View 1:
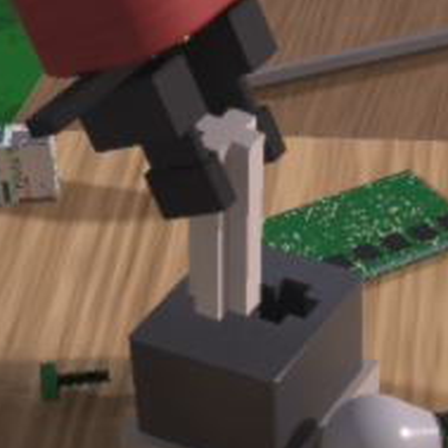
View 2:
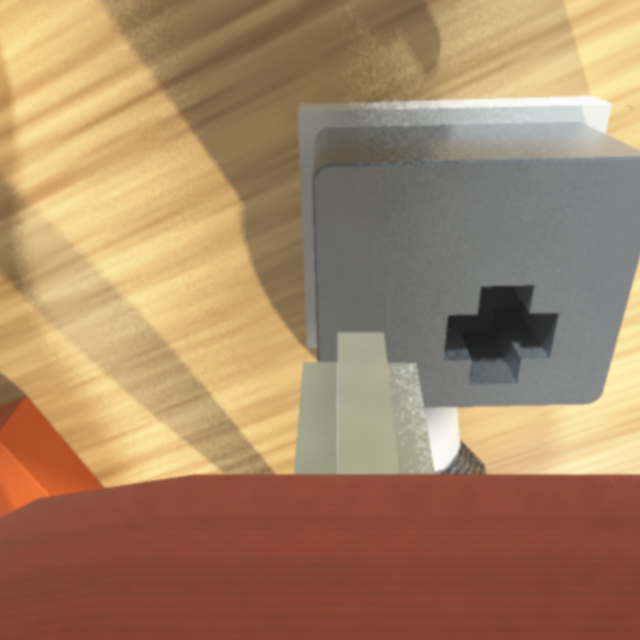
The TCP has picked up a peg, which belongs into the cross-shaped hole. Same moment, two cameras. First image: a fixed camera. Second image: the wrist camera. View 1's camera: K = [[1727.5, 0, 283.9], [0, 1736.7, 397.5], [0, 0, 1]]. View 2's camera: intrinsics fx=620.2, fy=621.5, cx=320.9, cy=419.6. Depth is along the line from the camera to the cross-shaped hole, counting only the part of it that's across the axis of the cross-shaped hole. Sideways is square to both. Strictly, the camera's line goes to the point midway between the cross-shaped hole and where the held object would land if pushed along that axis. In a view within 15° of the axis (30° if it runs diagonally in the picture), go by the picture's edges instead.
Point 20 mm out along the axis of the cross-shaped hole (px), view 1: [279, 253]
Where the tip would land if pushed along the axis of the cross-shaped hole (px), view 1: [227, 352]
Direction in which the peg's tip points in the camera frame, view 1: [-0.03, 0.73, 0.68]
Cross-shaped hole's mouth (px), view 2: [499, 337]
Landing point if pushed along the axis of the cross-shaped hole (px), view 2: [353, 329]
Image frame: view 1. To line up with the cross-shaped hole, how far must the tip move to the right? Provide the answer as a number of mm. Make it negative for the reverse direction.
19.4
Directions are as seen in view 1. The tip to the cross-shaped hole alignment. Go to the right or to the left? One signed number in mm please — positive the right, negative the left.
19.4
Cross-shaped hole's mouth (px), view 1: [281, 300]
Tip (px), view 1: [224, 297]
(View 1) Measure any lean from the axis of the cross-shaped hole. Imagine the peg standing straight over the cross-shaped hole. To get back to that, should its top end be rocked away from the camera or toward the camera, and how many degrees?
Away from the camera, 3 degrees.
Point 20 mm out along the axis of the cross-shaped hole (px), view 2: [523, 381]
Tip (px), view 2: [358, 380]
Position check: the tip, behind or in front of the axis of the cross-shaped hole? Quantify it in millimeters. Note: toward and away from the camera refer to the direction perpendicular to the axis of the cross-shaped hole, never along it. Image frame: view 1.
27.8 mm in front
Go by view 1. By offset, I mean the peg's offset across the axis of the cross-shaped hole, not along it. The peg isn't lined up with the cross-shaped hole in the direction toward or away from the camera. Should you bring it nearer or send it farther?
Farther
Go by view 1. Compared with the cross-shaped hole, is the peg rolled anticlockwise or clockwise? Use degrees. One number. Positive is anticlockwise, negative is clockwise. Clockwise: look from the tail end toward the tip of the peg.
-1
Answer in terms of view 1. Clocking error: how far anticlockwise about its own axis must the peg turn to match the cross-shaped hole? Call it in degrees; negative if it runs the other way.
1
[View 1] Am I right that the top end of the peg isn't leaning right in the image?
No
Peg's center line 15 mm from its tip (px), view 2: [360, 428]
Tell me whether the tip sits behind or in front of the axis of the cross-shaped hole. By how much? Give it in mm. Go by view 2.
13.8 mm in front
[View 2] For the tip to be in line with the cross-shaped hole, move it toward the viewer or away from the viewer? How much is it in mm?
13.8 mm away
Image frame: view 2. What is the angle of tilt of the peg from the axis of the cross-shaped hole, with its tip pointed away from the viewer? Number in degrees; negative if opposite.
-4
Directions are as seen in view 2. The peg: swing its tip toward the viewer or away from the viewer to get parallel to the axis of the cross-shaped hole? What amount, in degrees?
4° away
